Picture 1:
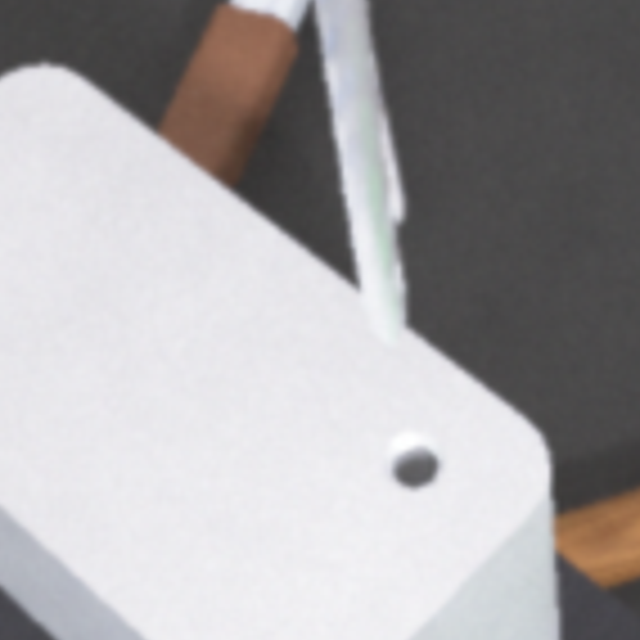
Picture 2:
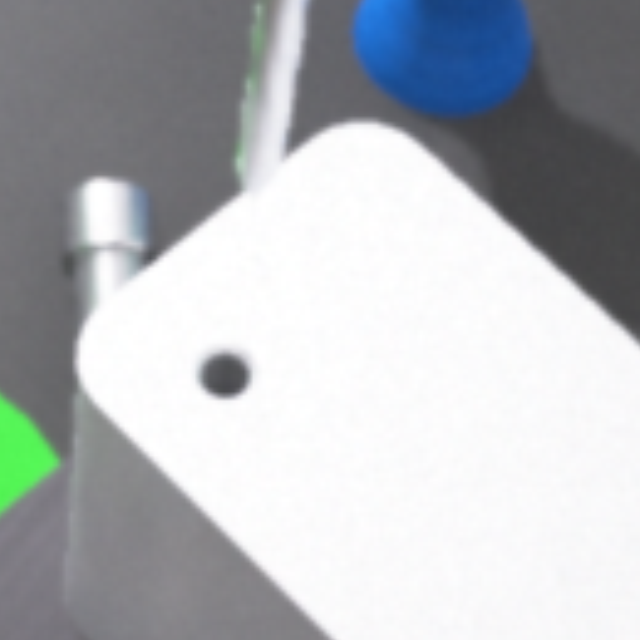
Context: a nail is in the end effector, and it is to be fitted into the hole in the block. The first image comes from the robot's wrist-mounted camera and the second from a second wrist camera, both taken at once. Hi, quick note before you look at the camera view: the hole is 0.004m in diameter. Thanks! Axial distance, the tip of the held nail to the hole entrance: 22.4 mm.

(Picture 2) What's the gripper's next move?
Shift the nail 2 mm closer to the camera. Then slide it straight in.
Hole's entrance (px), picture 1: [414, 462]
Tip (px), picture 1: [390, 346]
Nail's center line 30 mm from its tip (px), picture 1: [353, 88]
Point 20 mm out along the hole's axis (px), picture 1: [391, 342]
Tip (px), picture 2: [253, 200]
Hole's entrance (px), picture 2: [226, 372]
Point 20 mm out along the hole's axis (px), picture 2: [251, 239]
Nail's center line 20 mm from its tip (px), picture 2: [278, 30]
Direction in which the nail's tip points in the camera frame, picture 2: [-0.11, 0.44, 0.89]
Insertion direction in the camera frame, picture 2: [-0.14, 0.46, 0.88]
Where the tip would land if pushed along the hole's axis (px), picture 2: [224, 352]
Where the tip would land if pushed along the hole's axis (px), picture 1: [416, 480]
